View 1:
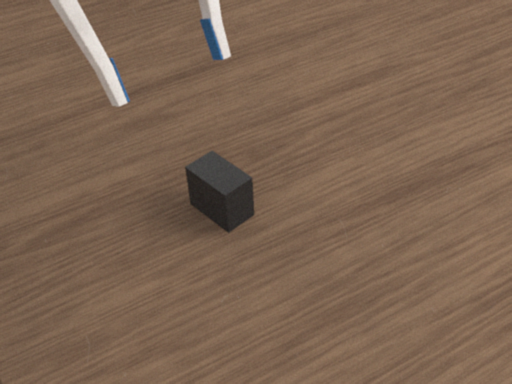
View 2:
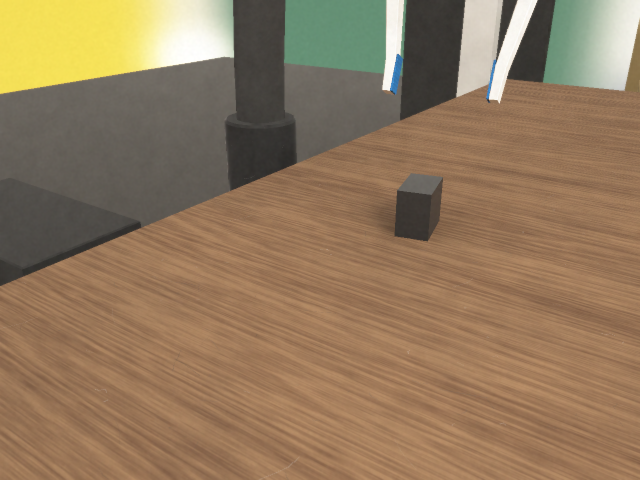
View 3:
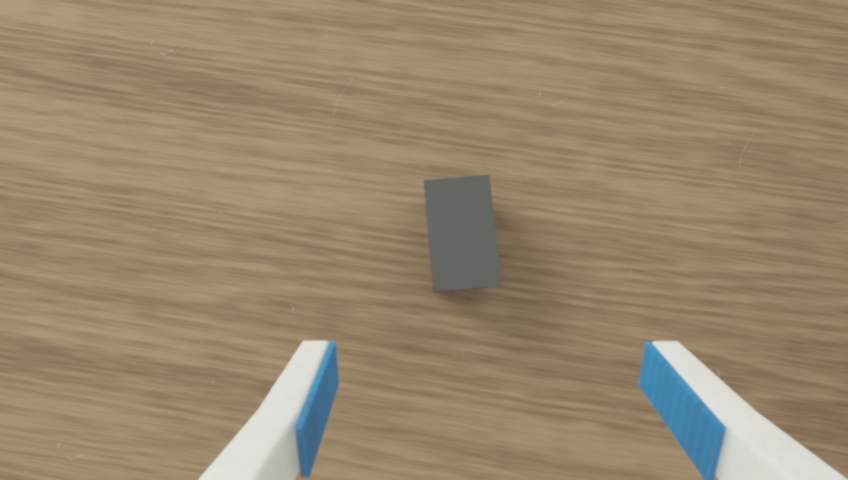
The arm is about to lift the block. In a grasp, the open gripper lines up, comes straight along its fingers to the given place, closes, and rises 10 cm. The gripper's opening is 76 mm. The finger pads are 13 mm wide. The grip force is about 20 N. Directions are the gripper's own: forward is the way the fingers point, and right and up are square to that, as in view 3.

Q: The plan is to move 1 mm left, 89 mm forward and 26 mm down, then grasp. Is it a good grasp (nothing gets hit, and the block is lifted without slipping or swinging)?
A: No

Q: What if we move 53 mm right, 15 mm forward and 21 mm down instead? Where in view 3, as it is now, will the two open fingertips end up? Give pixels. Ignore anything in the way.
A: [530, 396] and [791, 396]

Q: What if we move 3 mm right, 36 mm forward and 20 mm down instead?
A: [372, 355] and [596, 355]

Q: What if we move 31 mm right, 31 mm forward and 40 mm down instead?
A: [452, 413] and [676, 414]
